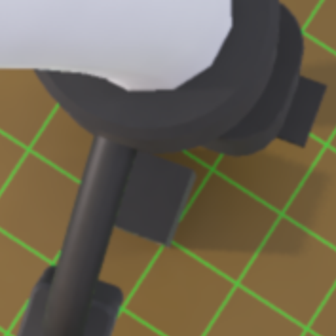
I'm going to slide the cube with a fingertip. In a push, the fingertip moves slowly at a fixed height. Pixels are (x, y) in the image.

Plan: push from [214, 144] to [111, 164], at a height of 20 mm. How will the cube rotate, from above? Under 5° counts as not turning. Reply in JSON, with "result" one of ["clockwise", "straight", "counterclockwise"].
{"result": "counterclockwise"}
